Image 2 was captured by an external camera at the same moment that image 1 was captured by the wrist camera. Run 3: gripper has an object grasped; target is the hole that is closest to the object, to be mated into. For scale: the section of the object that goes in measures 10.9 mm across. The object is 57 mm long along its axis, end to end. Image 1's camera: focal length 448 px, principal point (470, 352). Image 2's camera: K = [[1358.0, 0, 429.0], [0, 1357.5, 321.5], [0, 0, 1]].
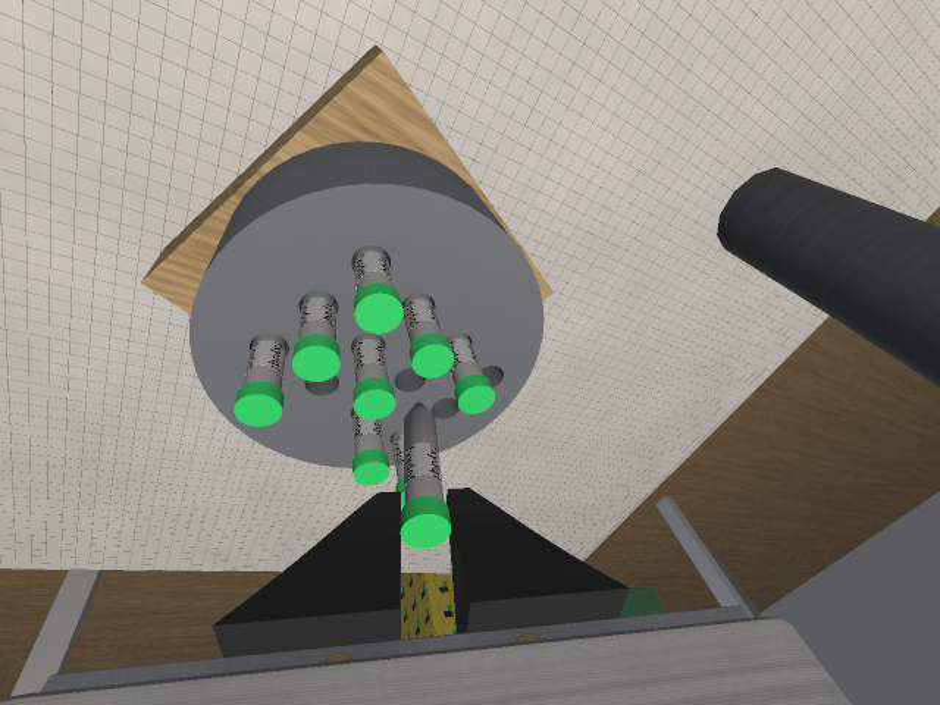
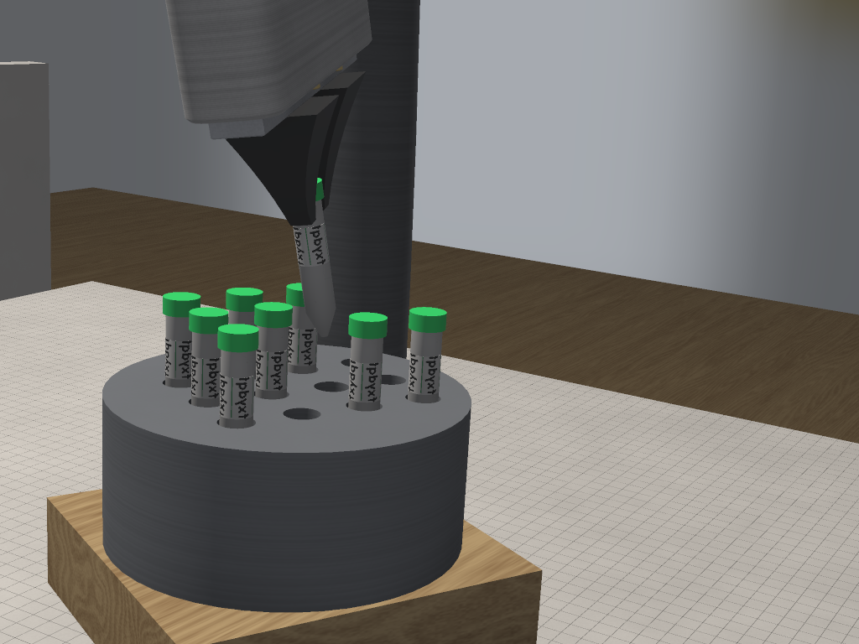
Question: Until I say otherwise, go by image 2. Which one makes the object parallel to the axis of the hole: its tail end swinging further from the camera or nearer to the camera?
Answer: further

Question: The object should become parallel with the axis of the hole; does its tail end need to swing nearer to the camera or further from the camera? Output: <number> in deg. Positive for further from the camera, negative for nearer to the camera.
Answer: +5

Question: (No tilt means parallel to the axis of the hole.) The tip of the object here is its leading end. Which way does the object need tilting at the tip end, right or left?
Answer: Left

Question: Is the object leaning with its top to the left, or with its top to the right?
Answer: Top to the left

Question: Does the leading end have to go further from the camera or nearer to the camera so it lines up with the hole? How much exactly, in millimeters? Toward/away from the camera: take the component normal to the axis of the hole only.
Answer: nearer, 1.3 mm

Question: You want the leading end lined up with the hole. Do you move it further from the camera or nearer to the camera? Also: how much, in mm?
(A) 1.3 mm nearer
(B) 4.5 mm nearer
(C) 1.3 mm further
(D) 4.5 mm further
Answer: A
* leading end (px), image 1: (418, 405)
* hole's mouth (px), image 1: (410, 380)
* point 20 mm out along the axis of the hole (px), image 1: (417, 414)
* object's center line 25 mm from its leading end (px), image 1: (421, 450)
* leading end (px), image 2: (324, 335)
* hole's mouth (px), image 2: (331, 386)
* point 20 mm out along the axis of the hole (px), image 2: (333, 333)
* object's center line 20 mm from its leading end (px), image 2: (316, 282)
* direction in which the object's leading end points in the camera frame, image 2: [0.10, 0.94, 0.33]
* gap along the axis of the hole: 18.5 mm
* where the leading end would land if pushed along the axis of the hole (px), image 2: (322, 385)
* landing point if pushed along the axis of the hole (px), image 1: (411, 373)
